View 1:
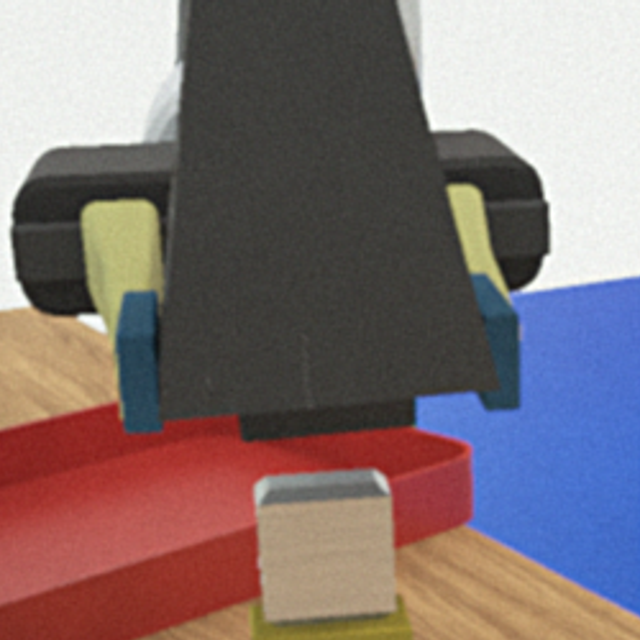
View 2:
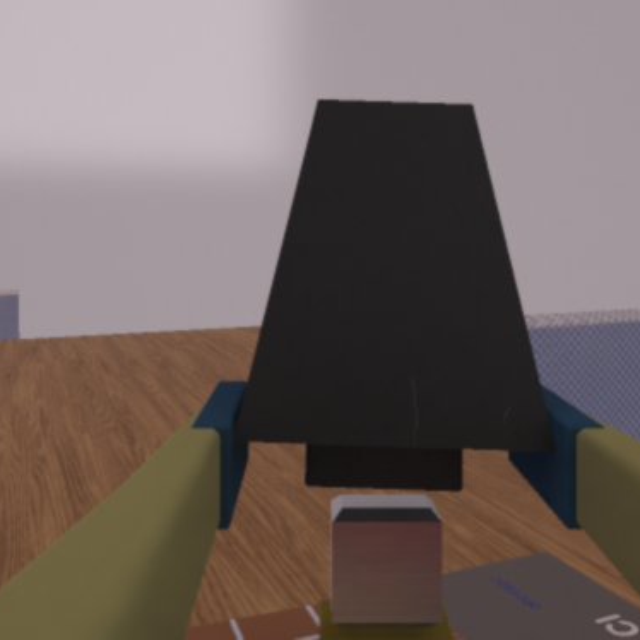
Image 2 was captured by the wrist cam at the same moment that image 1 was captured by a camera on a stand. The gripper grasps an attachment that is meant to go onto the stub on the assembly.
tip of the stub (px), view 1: (321, 478)
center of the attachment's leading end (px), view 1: (325, 415)
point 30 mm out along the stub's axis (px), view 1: (309, 290)
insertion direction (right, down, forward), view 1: [0.02, 0.93, 0.37]
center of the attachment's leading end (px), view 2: (379, 477)
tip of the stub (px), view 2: (384, 500)
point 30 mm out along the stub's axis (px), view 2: (384, 349)
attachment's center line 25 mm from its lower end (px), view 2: (382, 341)
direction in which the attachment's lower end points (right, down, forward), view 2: [-0.03, 1.00, -0.09]
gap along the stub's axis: 8 mm
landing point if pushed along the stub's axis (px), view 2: (379, 518)
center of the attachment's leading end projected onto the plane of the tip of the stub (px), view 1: (328, 462)

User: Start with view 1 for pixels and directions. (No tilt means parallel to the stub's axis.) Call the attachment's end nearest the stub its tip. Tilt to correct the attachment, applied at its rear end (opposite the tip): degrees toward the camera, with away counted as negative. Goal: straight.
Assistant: -6°

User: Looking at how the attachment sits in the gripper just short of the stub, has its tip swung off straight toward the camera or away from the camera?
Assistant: Its tip has swung 6° away from the camera.

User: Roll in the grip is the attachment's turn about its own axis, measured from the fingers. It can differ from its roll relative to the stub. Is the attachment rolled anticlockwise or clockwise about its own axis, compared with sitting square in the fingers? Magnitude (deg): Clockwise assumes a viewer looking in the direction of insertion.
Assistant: 0 deg

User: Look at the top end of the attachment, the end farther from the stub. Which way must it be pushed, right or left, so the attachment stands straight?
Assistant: Right

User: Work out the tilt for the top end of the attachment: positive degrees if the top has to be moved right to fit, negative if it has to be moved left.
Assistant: +2°

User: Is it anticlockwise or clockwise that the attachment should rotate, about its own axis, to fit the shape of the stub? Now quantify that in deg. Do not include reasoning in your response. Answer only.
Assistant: 0 deg

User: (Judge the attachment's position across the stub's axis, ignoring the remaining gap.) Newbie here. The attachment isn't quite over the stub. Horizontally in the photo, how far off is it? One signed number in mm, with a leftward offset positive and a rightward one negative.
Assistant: -1 mm

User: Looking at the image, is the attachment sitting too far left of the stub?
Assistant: No

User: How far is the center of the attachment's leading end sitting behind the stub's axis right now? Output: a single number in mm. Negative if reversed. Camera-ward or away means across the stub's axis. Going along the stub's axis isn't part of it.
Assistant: 9

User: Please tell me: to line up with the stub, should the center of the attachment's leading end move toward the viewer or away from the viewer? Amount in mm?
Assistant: 9 mm toward

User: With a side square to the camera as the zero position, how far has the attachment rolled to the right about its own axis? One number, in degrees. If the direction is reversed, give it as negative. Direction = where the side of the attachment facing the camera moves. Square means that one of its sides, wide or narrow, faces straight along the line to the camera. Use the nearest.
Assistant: 3
